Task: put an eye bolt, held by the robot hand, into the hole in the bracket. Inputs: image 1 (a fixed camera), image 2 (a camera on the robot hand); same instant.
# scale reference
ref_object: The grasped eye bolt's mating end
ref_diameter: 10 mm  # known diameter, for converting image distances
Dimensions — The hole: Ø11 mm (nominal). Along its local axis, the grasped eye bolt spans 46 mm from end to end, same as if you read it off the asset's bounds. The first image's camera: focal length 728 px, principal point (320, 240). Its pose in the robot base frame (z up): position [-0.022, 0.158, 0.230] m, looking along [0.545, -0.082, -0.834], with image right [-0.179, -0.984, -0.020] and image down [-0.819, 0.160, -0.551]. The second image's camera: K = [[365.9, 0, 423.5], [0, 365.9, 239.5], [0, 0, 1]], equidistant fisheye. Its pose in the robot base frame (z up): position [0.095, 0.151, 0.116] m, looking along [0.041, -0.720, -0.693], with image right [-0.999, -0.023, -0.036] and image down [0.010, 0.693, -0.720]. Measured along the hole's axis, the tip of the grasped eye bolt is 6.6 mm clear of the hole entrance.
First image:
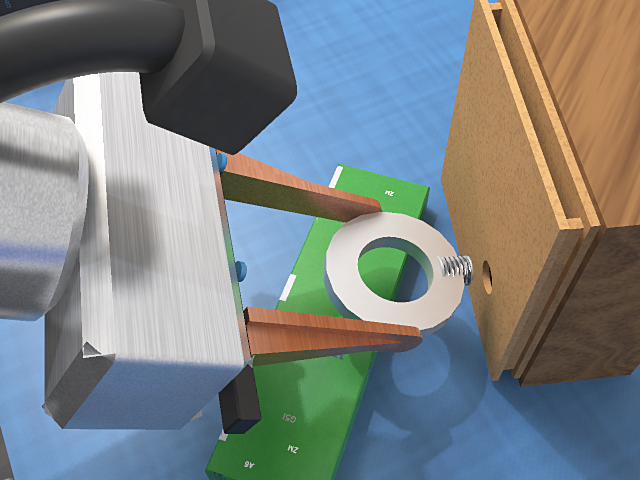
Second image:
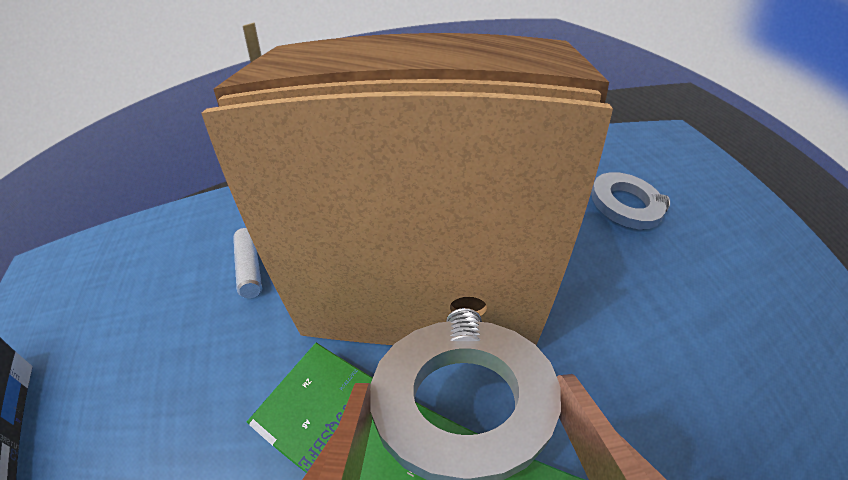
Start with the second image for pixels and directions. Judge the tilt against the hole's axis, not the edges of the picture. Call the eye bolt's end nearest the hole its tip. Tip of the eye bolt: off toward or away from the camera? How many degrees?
Away, 10.5°

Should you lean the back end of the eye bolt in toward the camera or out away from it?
away

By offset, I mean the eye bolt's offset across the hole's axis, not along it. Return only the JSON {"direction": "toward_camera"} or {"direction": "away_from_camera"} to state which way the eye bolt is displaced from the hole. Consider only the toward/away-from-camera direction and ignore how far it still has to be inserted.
{"direction": "toward_camera"}

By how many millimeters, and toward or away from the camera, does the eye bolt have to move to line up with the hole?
3.4 mm away from the camera.

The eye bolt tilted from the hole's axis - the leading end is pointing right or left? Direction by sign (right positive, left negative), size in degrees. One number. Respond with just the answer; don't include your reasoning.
-2.8

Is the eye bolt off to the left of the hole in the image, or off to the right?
It's off to the left.

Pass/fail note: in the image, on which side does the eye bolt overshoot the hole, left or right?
Left

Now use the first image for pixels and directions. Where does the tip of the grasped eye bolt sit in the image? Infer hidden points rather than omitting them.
(467, 270)

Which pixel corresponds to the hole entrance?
(487, 277)

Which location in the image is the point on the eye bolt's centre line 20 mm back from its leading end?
(407, 273)

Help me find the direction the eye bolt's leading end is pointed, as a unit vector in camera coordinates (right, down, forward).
[0.98, -0.03, 0.22]

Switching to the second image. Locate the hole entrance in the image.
(468, 307)

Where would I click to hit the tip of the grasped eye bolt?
(463, 319)

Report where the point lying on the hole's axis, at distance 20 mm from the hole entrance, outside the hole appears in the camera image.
(466, 368)

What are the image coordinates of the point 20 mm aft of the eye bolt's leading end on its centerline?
(465, 379)

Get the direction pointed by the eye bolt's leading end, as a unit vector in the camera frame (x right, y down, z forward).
[0.06, -0.55, 0.83]

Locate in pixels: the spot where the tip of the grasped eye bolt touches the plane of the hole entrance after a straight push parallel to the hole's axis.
(464, 301)

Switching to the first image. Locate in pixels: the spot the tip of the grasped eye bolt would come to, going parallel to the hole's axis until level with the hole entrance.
(488, 268)

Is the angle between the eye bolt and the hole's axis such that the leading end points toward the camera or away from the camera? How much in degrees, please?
away, 10.4°

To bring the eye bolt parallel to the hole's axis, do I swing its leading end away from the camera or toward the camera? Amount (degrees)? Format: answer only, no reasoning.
toward, 10.4°
